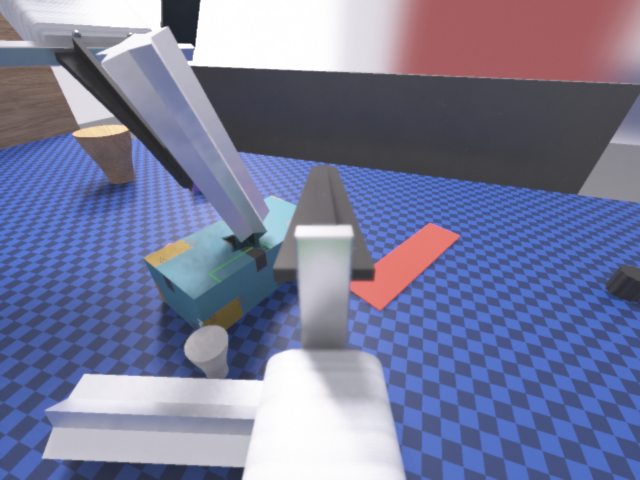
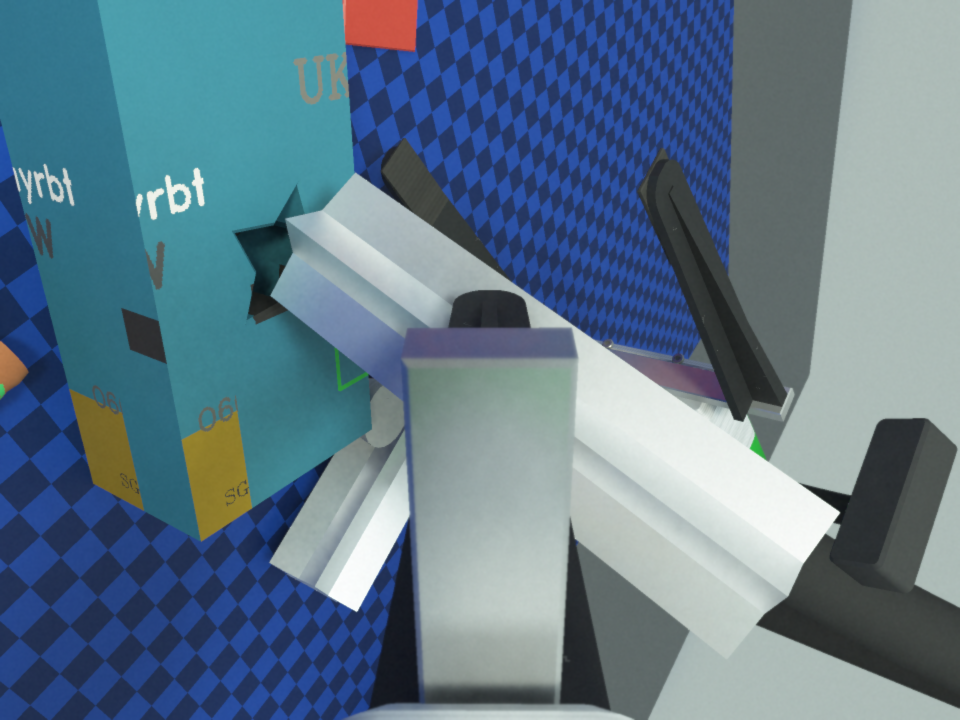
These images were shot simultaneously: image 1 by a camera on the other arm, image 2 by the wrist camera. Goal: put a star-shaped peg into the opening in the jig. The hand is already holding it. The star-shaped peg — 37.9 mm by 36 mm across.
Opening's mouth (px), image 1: (245, 238)
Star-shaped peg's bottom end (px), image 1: (251, 224)
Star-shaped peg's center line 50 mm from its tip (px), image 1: (221, 180)
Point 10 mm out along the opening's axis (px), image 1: (243, 229)
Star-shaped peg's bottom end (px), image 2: (323, 240)
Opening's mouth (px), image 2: (289, 260)
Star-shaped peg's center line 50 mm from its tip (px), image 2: (469, 350)
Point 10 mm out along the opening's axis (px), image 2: (317, 267)
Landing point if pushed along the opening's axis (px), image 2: (290, 233)
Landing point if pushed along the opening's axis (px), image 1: (252, 235)

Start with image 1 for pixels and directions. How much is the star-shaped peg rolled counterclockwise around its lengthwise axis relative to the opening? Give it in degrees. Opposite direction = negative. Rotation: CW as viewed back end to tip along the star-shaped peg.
1

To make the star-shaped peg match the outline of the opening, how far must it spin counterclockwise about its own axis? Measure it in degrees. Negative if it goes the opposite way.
-1

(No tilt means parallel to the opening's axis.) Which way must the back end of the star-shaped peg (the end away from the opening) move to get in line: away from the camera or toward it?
Away from the camera

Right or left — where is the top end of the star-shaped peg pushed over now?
It is pushed over to the left.

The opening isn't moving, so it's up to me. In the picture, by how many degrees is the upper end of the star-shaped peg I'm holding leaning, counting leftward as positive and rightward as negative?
18°

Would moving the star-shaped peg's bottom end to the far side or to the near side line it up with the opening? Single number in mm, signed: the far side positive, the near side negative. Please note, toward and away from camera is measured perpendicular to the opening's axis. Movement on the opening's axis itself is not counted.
-3

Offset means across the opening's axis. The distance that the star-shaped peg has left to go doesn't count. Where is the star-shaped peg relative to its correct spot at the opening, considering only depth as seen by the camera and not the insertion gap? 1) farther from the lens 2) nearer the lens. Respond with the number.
1

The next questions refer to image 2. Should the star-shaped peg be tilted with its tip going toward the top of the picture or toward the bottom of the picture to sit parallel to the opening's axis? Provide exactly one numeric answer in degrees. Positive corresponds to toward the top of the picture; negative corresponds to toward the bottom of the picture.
-20

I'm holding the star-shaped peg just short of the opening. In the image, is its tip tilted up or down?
Up

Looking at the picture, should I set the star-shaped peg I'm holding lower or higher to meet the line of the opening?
lower

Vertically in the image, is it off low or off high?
High
